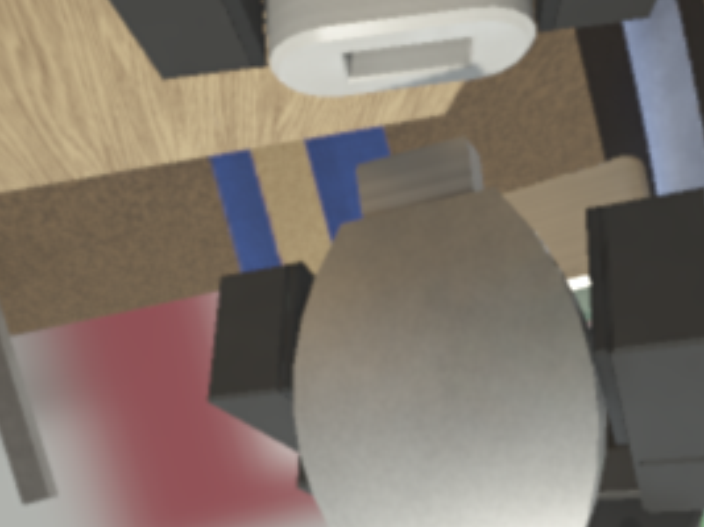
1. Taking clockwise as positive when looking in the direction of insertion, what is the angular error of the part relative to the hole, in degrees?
-17°

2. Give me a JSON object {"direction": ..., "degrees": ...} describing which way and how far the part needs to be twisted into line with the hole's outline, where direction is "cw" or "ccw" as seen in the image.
{"direction": "cw", "degrees": 17}

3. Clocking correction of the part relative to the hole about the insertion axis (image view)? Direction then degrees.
CW 17 deg

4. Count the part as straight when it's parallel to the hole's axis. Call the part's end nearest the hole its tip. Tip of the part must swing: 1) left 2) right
2

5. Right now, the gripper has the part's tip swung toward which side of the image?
Left
